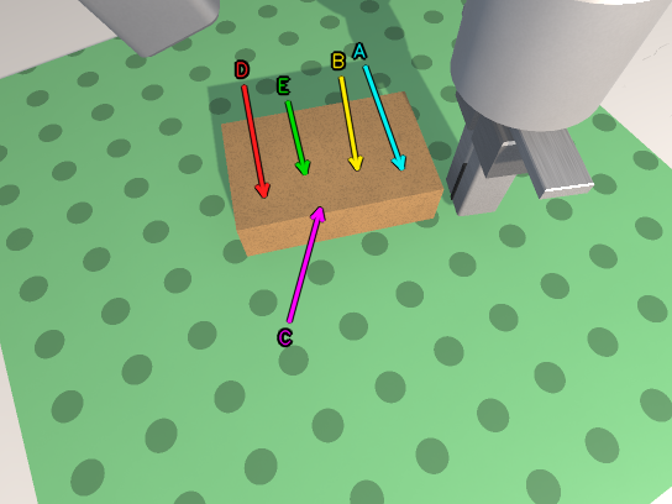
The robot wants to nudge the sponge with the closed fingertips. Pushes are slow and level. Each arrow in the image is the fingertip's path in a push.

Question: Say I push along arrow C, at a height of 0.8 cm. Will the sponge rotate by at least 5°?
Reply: No
